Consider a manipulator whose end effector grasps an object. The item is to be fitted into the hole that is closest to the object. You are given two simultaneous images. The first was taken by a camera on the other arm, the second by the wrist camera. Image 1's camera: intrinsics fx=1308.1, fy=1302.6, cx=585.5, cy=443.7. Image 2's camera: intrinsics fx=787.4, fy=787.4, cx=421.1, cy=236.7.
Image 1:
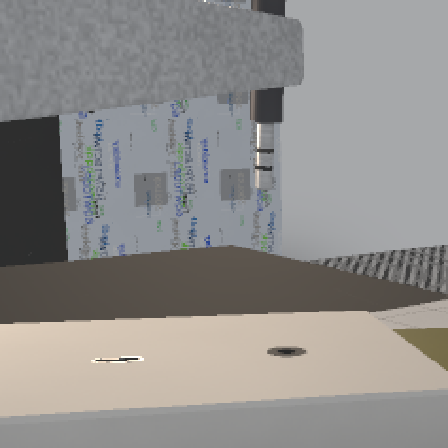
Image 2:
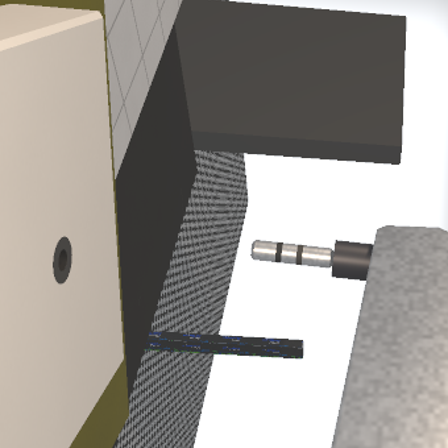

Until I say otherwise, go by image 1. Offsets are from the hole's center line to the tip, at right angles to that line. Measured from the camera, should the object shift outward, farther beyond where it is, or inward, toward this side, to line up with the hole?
Inward

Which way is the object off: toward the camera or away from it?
Away from the camera, 5.0 mm.

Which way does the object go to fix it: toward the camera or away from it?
Toward the camera, 5.0 mm.

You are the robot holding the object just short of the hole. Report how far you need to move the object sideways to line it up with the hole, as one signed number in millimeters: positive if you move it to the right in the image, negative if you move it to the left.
+4.1 mm

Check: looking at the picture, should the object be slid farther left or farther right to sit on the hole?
Farther right

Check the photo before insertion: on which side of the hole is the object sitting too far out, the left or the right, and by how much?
The left, 4.1 mm

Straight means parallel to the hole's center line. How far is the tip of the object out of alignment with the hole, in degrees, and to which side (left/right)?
3 degrees, left

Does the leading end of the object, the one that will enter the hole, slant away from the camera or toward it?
away

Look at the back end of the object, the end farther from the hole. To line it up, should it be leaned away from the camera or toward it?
Away
